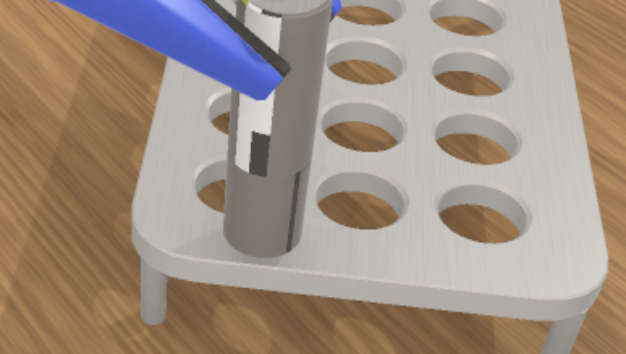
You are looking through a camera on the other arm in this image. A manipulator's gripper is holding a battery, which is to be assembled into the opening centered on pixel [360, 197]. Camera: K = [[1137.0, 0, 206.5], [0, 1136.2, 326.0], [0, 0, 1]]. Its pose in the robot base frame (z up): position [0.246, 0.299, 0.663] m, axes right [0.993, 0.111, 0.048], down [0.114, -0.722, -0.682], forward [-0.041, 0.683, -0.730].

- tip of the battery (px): [262, 231]
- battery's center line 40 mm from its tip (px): [280, 45]
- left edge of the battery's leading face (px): [223, 226]
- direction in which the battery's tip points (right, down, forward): [-0.03, 0.66, 0.75]
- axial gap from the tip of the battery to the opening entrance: 2.6 mm
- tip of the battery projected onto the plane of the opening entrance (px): [261, 242]

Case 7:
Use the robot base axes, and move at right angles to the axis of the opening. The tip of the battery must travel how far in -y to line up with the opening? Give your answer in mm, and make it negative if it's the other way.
-15.9

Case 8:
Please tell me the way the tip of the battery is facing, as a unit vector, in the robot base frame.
[0.01, 0.04, -1.00]

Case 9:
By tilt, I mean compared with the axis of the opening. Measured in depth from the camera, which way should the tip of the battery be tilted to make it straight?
Toward the camera

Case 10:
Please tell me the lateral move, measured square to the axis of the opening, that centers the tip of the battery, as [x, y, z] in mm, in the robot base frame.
[17.9, 15.9, 0.0]

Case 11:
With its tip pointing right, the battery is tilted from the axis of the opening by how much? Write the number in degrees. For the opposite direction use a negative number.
+1

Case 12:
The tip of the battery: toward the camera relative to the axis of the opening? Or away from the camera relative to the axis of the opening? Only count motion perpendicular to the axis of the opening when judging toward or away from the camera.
toward

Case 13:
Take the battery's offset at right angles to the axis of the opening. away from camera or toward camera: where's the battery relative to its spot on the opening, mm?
toward camera, 16.8 mm
